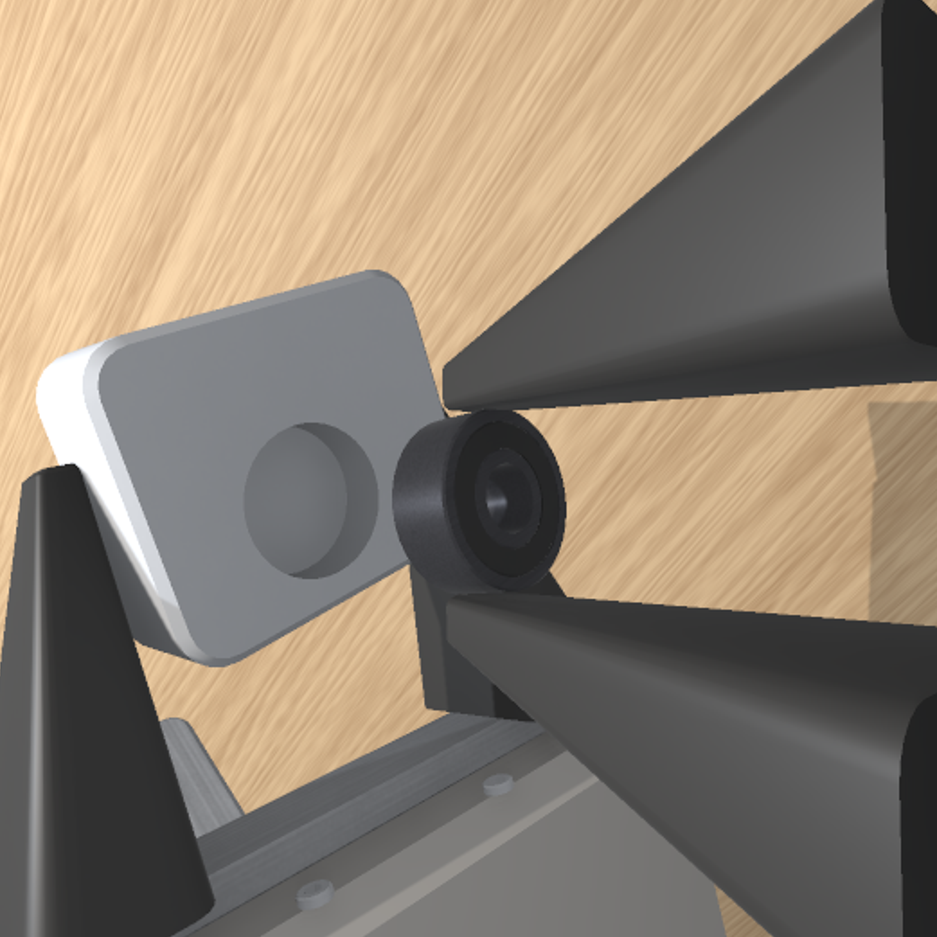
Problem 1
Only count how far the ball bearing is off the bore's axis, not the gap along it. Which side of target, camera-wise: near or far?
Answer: Far.

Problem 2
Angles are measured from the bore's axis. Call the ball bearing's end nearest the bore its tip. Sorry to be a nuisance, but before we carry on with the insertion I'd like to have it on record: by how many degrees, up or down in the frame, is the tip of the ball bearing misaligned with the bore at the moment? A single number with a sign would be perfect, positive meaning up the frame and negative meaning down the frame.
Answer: -6.9°

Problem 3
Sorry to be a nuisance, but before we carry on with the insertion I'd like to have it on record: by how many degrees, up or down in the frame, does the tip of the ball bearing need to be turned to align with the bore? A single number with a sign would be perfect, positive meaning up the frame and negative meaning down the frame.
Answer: +6.9°

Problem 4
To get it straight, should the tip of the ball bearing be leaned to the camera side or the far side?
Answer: Lean it 3.4° to the far side.
